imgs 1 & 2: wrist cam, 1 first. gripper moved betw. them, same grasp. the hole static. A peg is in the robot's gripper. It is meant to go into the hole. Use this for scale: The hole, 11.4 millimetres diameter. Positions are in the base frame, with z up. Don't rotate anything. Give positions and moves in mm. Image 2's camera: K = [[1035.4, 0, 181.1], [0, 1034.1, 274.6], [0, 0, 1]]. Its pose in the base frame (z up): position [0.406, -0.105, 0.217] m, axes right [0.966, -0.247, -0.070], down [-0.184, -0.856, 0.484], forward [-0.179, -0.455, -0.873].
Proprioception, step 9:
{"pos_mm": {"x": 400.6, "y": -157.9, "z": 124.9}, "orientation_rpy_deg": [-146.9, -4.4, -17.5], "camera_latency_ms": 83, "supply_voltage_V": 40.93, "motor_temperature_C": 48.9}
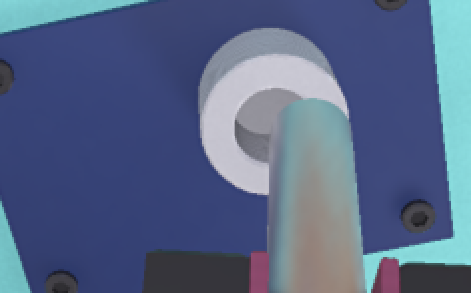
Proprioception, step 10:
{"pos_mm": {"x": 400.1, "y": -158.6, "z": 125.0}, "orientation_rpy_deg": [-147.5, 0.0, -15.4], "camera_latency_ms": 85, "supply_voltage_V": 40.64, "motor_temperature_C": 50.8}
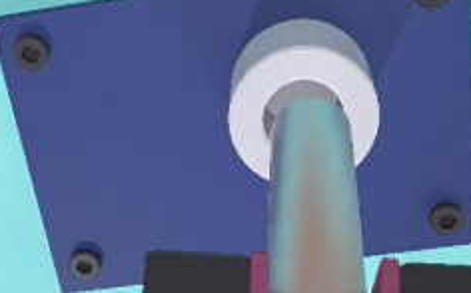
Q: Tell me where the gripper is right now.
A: {"x": 400.1, "y": -158.6, "z": 125.0}
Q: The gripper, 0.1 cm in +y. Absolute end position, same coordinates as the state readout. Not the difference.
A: {"x": 400.1, "y": -157.6, "z": 125.0}
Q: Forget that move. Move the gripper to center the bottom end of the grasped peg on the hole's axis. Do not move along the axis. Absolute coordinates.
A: {"x": 399.0, "y": -161.1, "z": 125.0}
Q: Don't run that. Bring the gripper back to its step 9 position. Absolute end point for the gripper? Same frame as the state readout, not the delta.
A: {"x": 400.6, "y": -157.9, "z": 124.9}
